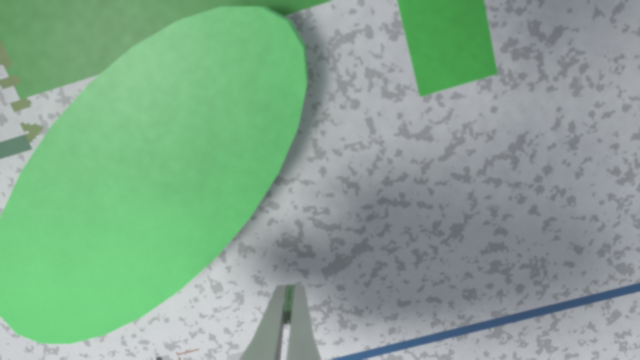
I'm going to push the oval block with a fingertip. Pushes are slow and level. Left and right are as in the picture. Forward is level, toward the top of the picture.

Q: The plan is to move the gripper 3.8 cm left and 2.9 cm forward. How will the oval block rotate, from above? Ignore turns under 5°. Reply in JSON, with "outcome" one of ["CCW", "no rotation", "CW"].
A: {"outcome": "no rotation"}

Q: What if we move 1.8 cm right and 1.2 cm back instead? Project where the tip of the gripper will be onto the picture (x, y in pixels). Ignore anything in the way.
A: [346, 322]
